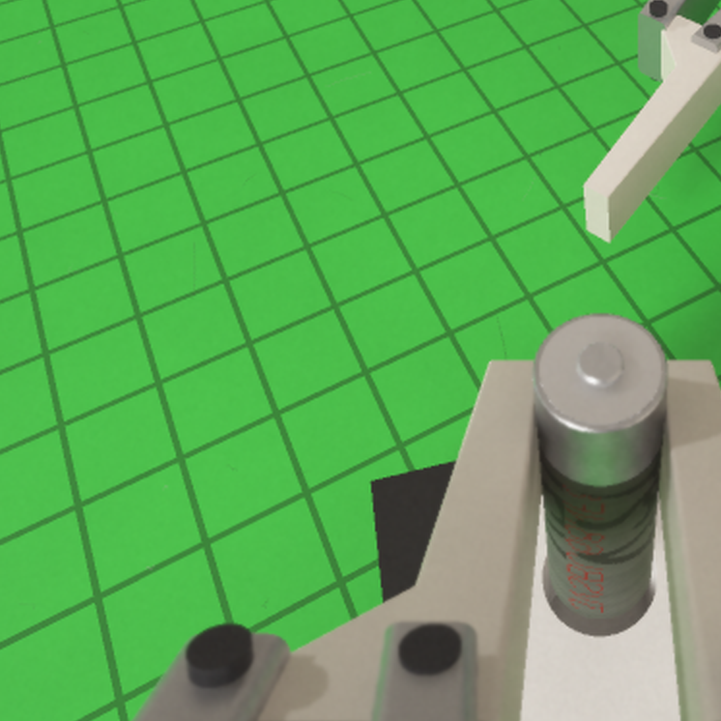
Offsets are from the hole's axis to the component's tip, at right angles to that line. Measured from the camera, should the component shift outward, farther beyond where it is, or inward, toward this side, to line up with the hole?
Outward

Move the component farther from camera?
Yes

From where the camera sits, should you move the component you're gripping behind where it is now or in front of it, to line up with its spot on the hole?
Behind
